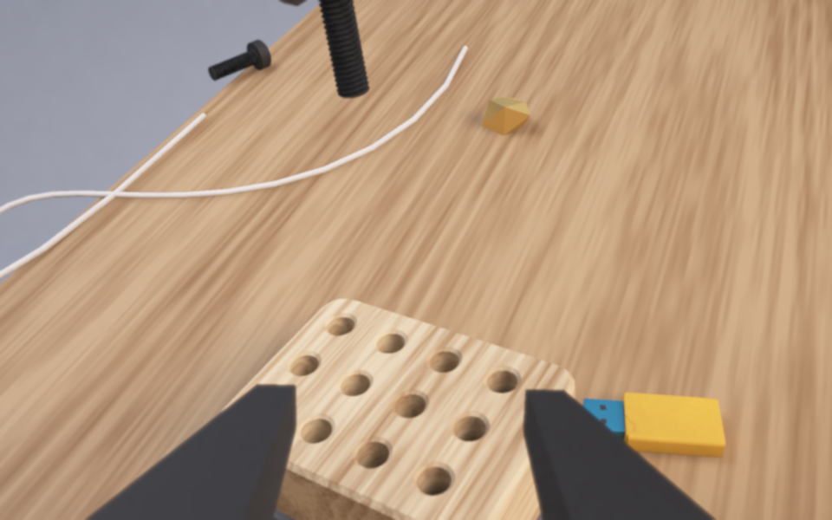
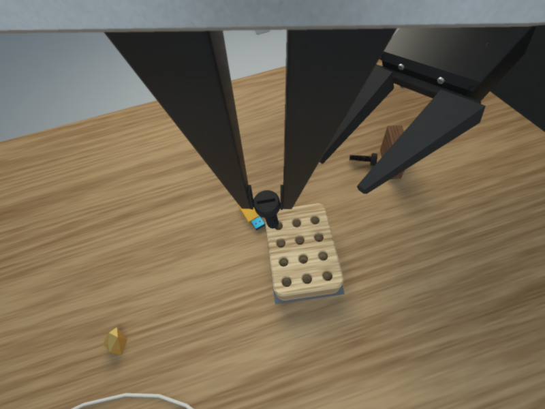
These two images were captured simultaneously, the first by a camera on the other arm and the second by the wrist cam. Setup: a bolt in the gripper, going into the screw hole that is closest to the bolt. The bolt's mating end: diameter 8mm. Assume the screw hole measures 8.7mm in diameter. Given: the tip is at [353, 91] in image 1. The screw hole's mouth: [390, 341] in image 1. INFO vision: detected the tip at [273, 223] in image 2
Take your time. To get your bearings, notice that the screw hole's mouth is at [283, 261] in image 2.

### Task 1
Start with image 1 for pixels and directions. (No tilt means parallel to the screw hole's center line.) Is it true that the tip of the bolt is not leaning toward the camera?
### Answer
No

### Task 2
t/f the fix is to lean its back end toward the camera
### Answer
true

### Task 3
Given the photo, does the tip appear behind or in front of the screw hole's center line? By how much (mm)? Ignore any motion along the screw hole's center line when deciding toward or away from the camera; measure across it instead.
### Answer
1 mm in front

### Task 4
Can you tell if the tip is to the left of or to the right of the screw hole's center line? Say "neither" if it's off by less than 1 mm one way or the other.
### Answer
Right

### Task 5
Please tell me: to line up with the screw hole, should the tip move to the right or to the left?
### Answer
Left
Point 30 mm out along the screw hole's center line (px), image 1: [374, 261]
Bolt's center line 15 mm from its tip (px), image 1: [341, 30]
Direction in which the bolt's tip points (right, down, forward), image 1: [0.14, 0.81, 0.57]
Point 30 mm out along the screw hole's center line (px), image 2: [281, 251]
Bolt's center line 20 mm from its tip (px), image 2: [268, 210]
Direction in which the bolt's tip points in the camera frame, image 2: [0.12, 0.45, 0.89]
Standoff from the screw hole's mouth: 81 mm
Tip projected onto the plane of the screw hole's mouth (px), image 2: [281, 259]
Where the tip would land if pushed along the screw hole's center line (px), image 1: [400, 340]

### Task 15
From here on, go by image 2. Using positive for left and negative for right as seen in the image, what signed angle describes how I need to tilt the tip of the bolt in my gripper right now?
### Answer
2°
